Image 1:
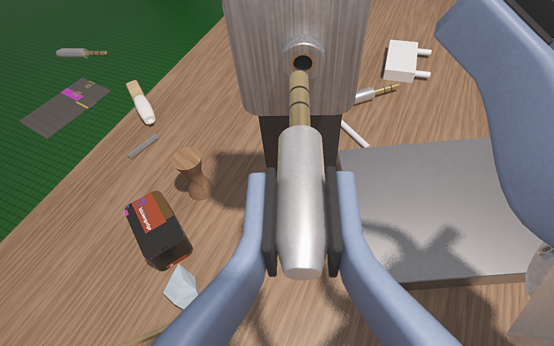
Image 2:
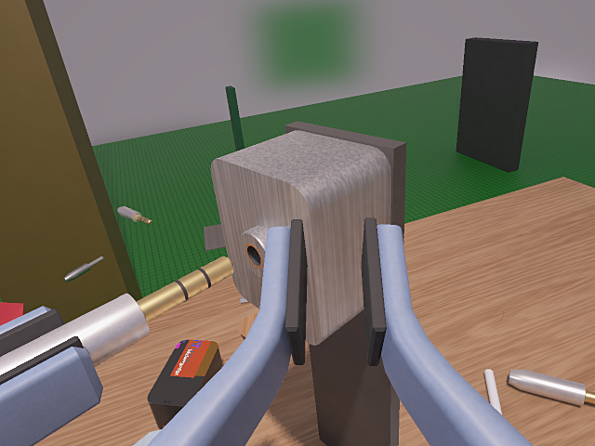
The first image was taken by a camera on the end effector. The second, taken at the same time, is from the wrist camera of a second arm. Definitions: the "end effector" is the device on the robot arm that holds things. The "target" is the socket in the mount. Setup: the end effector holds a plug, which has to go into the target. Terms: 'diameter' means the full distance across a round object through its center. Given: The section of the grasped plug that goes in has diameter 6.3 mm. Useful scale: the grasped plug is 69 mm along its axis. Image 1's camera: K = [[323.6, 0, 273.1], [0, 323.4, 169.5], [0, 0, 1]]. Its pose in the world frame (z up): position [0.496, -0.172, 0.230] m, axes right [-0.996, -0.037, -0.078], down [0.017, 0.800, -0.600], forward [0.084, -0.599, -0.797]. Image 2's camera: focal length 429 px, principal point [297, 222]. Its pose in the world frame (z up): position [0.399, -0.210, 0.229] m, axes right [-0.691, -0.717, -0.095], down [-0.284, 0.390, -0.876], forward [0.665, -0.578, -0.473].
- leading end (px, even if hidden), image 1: [298, 76]
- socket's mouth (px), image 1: [302, 63]
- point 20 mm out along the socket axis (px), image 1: [302, 100]
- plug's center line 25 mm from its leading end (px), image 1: [299, 128]
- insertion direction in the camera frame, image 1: [0.06, -0.80, 0.60]
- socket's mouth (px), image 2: [254, 255]
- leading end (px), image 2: [229, 264]
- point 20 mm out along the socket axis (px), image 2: [198, 285]
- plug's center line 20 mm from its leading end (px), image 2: [170, 296]
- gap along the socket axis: 8.3 mm
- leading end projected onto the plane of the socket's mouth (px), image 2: [251, 252]
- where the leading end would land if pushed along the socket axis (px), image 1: [299, 62]
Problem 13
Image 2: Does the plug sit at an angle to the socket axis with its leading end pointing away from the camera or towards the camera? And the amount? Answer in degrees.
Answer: 1 degree away
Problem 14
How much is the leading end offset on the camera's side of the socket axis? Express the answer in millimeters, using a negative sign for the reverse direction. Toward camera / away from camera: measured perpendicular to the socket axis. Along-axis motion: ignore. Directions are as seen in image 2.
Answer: -0.7
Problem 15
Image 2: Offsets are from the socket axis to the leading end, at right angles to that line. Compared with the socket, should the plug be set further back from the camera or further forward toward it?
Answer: Further forward
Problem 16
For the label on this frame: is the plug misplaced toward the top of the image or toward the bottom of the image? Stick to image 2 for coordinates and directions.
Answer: Top
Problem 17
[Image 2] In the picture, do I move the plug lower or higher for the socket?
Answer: Move it lower in the picture.
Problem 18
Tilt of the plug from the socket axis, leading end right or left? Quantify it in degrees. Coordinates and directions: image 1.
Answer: 1 degree left
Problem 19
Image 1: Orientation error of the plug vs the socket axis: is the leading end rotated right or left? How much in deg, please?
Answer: 1 degree left
